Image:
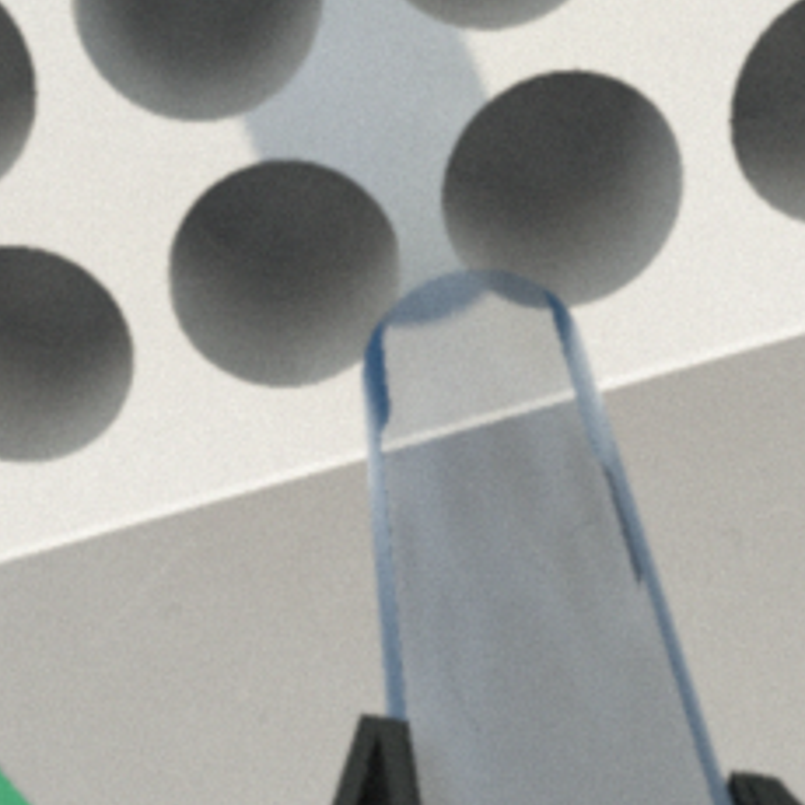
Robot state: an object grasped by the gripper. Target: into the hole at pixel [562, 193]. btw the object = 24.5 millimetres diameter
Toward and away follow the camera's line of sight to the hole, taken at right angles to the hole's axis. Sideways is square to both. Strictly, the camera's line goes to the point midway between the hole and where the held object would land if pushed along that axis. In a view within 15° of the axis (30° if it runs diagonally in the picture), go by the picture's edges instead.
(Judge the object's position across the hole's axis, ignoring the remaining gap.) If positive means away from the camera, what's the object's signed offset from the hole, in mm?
+11 mm
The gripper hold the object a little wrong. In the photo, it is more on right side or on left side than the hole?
Left side
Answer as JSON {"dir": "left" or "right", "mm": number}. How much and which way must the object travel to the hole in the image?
{"dir": "right", "mm": 15}
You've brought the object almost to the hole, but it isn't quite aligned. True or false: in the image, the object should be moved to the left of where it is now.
False
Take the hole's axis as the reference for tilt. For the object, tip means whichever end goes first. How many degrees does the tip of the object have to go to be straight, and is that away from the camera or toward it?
2°, away from the camera
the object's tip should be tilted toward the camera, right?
no
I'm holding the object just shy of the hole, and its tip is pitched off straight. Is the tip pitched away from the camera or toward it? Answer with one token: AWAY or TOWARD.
TOWARD
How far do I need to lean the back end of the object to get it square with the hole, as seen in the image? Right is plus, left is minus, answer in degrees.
2°
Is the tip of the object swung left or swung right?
It's swung right.
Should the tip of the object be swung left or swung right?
It should be swung left.
